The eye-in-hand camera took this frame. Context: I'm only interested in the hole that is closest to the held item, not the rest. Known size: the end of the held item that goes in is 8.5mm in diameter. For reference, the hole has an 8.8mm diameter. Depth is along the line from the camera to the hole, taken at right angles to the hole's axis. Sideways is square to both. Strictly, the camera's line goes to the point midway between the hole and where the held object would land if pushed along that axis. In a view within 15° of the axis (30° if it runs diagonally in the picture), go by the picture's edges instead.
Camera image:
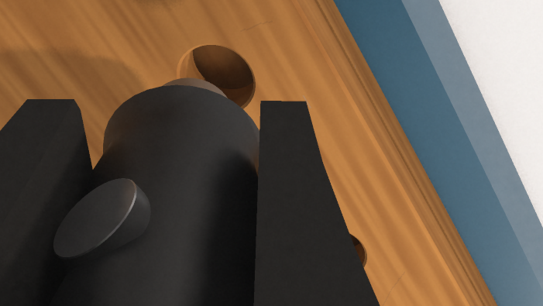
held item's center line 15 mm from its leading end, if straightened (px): (143, 201)
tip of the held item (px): (191, 111)
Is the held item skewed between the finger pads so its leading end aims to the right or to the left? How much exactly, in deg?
0°
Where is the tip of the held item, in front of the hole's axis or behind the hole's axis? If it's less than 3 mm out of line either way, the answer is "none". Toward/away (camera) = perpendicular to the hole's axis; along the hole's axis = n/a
none
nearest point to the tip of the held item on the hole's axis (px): (193, 125)
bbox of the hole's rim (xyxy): [179, 46, 252, 113]
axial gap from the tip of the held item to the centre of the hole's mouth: 9.8 mm
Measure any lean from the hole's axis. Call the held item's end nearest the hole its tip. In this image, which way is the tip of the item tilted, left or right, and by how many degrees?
Left, 10 degrees
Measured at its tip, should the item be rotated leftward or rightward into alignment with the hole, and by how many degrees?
Rightward, 10°
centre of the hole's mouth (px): (215, 80)
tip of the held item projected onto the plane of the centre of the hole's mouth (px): (214, 68)
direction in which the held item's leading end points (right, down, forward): [-0.03, -0.62, 0.78]
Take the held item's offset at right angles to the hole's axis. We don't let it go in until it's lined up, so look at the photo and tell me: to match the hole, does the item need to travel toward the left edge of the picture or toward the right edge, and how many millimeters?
Toward the right edge, 0.8 mm
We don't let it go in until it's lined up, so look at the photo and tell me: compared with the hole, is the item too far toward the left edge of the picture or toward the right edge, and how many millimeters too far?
Toward the left edge, 0.8 mm
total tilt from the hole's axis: 11°
